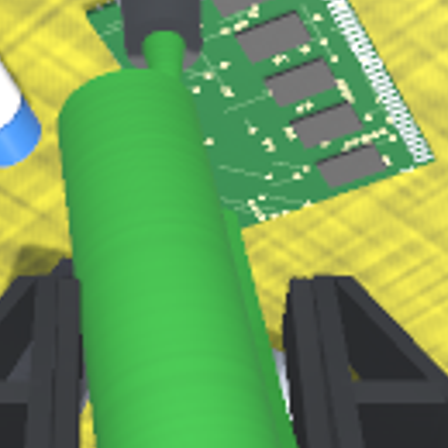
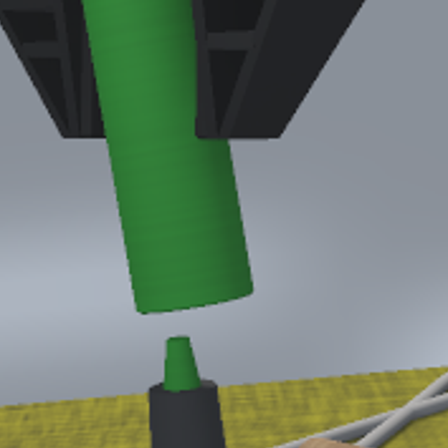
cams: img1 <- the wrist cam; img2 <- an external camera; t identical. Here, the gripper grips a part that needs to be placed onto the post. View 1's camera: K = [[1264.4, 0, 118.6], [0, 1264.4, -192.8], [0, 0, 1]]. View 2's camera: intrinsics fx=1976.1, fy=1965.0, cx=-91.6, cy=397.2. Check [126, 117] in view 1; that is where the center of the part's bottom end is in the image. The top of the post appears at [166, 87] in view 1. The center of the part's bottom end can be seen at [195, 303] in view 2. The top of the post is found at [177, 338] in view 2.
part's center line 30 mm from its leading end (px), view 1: [184, 428]
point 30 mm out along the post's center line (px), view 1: [186, 378]
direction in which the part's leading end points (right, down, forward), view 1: [-0.13, -0.54, 0.83]
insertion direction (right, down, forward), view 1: [-0.02, -0.54, 0.84]
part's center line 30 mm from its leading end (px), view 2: [148, 29]
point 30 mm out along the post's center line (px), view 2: [152, 68]
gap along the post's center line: 4.3 mm
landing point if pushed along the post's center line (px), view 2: [198, 341]
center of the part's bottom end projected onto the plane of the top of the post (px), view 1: [125, 83]
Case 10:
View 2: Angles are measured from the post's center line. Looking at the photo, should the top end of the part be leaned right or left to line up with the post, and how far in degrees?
Right, 4°
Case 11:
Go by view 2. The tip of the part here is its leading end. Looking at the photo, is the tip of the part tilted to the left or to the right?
To the right.
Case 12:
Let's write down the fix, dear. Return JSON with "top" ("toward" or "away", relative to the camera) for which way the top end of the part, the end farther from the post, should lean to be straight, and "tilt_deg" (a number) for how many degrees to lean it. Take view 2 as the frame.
{"top": "toward", "tilt_deg": 5}
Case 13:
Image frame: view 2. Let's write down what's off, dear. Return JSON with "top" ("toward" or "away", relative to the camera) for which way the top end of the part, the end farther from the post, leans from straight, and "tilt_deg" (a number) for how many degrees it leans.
{"top": "away", "tilt_deg": 5}
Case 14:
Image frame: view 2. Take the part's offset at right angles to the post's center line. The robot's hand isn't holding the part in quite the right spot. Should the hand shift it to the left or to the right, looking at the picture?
It should shift it to the left.
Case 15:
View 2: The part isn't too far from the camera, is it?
No, it isn't.
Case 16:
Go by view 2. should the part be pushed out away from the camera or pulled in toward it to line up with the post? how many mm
pushed out away from the camera, 3.2 mm
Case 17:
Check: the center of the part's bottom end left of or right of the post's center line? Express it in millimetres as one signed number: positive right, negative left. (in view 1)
-3.8
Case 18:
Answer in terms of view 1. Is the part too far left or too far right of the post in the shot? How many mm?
Left, 3.8 mm
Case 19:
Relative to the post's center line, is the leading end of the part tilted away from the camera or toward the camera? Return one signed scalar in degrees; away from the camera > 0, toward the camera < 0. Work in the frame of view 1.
-1
